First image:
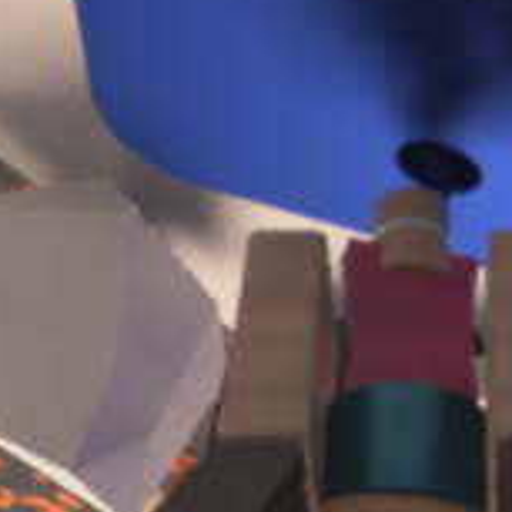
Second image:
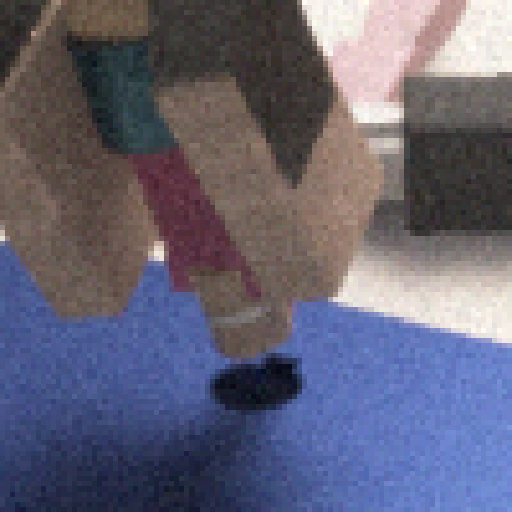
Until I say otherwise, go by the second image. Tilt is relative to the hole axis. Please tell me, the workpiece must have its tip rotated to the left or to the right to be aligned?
To the left.

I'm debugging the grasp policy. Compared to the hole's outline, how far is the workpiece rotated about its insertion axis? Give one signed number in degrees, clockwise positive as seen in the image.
9°

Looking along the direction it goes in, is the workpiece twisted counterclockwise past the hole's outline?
No.

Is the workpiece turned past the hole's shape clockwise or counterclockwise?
clockwise

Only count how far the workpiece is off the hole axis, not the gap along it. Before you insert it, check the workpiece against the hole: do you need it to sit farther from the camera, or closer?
Farther

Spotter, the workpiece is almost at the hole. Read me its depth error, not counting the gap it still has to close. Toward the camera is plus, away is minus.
+1.9 mm

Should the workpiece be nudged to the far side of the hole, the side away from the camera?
Yes

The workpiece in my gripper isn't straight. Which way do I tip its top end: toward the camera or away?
Toward the camera.

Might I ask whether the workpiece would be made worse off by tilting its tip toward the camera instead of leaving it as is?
Yes

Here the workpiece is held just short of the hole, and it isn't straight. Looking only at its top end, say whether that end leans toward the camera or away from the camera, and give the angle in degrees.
Away from the camera, 5°
